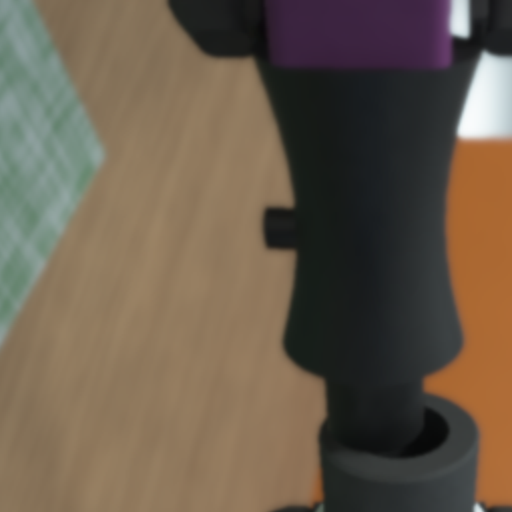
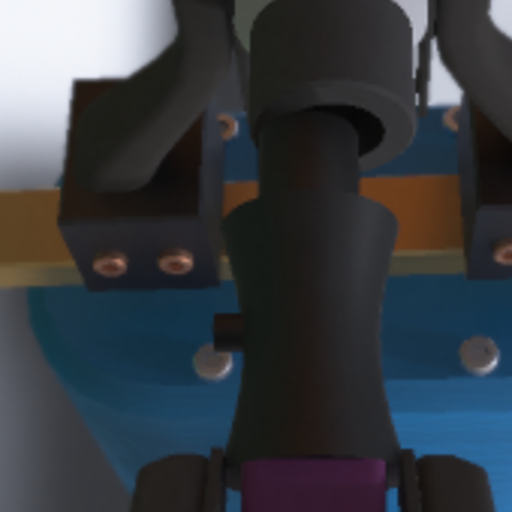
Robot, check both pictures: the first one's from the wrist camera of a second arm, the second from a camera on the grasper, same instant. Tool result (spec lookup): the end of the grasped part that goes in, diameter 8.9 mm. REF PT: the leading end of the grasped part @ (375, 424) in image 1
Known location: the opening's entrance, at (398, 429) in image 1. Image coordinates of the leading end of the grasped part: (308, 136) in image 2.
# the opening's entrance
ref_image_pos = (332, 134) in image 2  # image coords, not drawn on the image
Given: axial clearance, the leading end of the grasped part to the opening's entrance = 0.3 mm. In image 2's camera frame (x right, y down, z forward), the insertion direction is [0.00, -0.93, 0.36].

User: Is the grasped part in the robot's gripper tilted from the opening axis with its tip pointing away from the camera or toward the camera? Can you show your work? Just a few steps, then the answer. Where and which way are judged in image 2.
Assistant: If it were straight, the grasped part would be seen about 57° from end-on
It's seen about 60° from end-on
Its tail end leans 60 - 57 = 3° away from the camera, so its tip points toward the camera
So: toward
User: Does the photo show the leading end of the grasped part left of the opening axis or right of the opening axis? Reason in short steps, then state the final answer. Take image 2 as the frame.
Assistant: Tip at (308, 136), opening at (332, 134)
Gap along the axis ≈ 0.3 mm
Pushed straight in, it lands at (308, 133)
Its miss has a component of 24.5 px left
Scale that way ≈ 11.27 px/mm
Offset = 24.5 / 11.27 = 2.2 mm
So: left
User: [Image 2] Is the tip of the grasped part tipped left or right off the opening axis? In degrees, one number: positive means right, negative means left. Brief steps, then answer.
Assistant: Tip at (308, 136)
30 mm back along its center line: (313, 466)
If it were straight, that would be at (310, 462)
The difference has a component of 3.0 px right
At about 12.6 px/mm, that's 3.0 / 12.6 = 0.2 mm
Its tail end leans asin(0.2 / 30) = 0° that way
So: 0
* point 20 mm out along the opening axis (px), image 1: (398, 212)
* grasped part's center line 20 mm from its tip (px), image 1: (370, 210)
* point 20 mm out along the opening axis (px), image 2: (335, 341)
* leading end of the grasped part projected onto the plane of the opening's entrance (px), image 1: (375, 427)
